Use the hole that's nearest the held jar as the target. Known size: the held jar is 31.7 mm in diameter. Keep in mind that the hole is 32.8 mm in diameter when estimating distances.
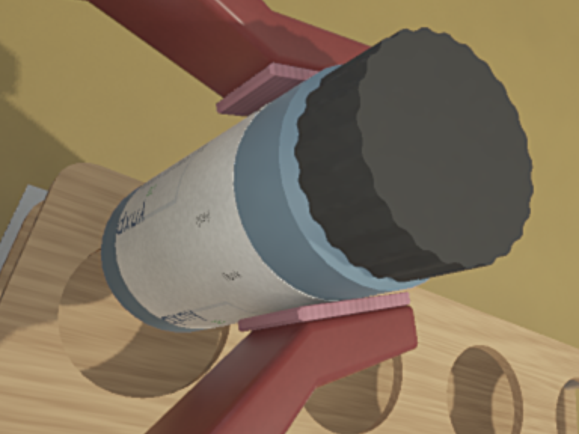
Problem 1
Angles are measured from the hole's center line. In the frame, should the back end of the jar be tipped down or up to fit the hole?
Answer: up

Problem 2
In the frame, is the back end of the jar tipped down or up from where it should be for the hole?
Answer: down

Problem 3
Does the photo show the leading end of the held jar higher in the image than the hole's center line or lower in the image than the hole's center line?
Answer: higher

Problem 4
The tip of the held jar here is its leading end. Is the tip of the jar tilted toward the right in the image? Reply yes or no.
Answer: no

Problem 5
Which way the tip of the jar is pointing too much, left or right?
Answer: It points too much to the left.

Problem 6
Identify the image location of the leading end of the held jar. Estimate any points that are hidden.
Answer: (183, 254)

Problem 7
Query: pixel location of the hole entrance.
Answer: (152, 313)

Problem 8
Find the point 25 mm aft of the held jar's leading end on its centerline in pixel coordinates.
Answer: (243, 230)

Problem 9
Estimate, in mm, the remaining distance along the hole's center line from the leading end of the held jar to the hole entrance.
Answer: 6 mm

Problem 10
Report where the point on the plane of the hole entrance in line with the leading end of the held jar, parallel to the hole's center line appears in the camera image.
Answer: (171, 262)

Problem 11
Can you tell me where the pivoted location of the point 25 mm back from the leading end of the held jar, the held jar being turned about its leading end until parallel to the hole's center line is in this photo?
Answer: (240, 215)
